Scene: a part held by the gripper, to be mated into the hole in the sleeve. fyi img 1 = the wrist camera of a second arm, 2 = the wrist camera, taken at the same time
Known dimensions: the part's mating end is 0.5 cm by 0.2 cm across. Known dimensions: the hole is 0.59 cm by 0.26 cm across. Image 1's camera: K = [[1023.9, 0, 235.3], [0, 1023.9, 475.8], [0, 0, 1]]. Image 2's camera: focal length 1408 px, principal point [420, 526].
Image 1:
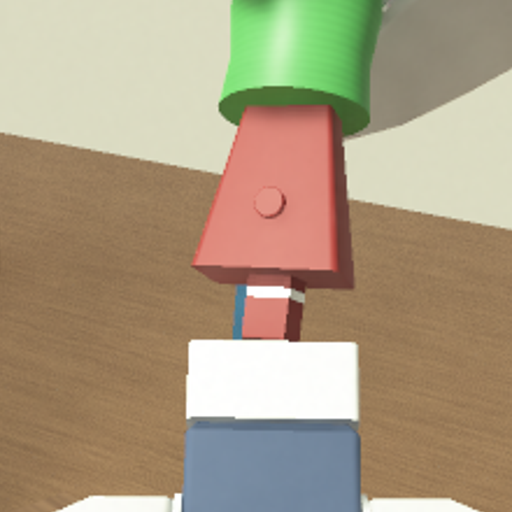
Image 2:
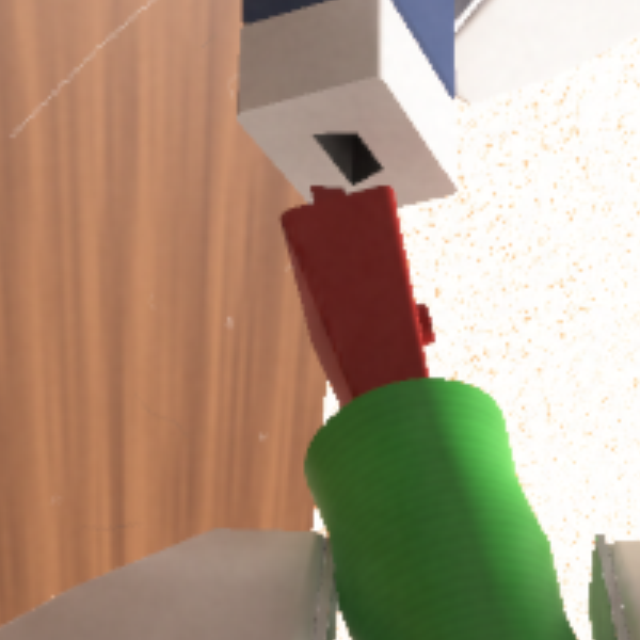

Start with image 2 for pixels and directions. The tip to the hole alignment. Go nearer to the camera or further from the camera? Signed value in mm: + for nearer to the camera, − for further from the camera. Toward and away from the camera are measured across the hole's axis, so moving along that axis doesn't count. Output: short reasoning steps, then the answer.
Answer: Image 2: tip at [331, 210], hole at [351, 156]
Image 1: tip at [266, 340], hole at [272, 368]
Let g be the gap along the axis, d the offset away from image 2's camera, and s the offset to the right in image 2
s ≈ -1.1 mm
In image 2 it looks 3.2 mm out along the axis: 0.82 g + 0.57 d = 3.2
In image 1 it looks -0.5 mm across the axis (right is positive): -0.91 d - 0.41 s = -0.5
Solving: g = 3.2 mm, d = 1.0 mm
Final answer: 1.0
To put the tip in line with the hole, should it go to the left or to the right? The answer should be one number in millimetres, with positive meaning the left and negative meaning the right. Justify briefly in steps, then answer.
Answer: Tip at [331, 210], hole at [351, 156]
Gap along the axis ≈ 3.2 mm
Pushed straight in, it lands at [332, 166]
Its miss has a component of 18.8 px to the left
Scale that way ≈ 16.5 px/mm
Offset = 18.8 / 16.5 = 1.1 mm
Final answer: -1.1
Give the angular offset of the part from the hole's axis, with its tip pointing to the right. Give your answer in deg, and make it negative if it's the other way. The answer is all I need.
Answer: -13
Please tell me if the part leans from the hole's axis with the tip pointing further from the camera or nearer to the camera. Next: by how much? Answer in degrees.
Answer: Further, 13°
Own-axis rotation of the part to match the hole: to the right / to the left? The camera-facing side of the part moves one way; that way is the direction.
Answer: Left
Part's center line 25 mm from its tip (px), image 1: [303, 35]
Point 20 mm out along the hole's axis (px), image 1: [275, 152]
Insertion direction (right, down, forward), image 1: [-0.02, 0.95, -0.32]
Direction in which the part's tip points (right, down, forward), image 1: [-0.12, 0.99, -0.02]
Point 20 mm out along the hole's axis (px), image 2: [348, 462]
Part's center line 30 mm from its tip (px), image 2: [463, 638]
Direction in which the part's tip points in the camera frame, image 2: [-0.25, -0.82, 0.52]
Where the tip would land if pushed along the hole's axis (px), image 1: [265, 375]
